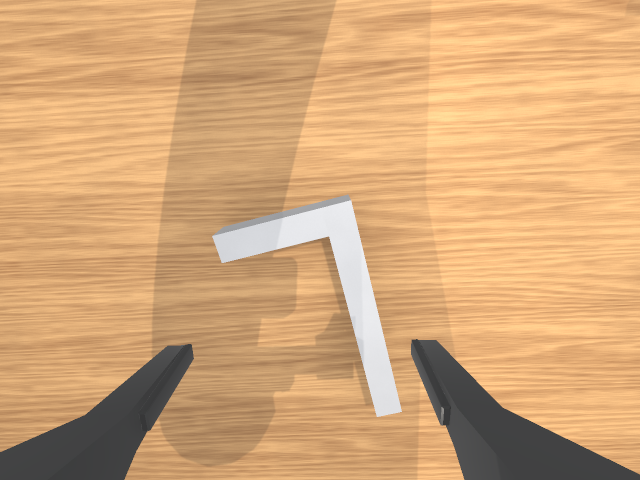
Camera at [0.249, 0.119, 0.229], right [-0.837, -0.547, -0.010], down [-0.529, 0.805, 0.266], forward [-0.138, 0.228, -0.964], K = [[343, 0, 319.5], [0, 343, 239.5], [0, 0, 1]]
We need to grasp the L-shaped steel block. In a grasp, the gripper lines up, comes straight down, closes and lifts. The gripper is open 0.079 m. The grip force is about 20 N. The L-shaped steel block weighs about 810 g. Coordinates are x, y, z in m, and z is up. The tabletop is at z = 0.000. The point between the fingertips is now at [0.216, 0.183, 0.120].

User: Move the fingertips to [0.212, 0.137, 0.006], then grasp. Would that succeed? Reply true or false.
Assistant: false

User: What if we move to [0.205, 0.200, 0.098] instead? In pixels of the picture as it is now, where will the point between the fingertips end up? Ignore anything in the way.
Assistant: [306, 361]

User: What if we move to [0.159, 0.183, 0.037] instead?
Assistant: [387, 316]

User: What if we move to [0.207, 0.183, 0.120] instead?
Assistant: [322, 360]

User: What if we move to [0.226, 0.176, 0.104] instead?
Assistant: [292, 301]
